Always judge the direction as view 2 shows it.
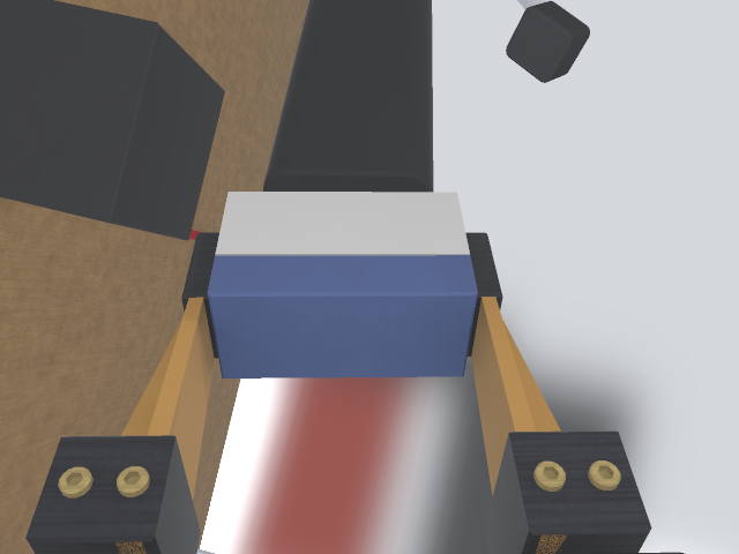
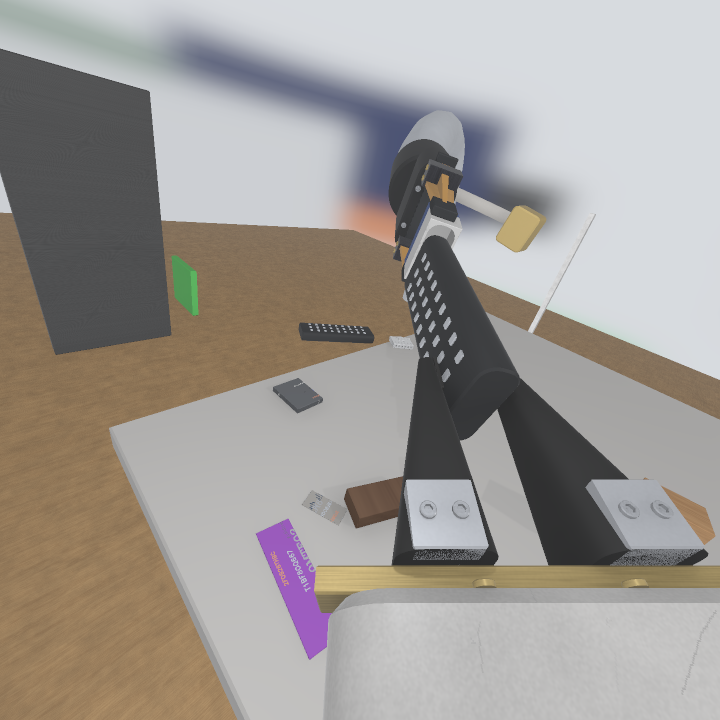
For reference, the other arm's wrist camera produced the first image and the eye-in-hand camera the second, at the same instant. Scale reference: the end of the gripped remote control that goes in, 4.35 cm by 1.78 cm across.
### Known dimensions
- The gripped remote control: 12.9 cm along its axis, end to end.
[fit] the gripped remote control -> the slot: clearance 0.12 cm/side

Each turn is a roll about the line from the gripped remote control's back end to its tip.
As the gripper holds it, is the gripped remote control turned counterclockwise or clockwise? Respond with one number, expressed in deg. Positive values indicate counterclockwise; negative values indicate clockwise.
-19
